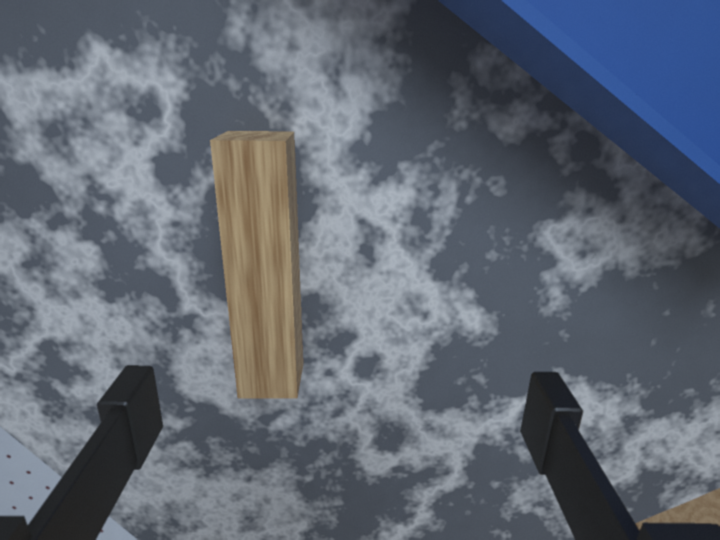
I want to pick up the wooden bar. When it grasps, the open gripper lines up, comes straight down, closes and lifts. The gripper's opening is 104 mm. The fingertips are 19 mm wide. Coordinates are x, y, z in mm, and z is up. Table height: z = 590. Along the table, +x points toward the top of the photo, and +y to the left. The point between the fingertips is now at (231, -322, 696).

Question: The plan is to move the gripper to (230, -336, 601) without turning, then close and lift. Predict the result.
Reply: A finger hits the wooden bar on the way in.

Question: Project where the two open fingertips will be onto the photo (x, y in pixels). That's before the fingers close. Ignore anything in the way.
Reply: (266, 270) and (489, 274)

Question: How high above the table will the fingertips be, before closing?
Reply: 11 mm
